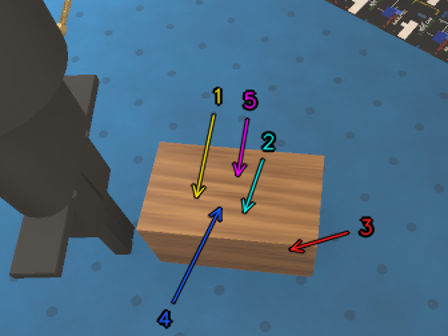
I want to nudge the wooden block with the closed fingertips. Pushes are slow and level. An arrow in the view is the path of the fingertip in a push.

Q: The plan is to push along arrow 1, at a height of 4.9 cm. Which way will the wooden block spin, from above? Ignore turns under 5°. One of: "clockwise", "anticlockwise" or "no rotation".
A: anticlockwise
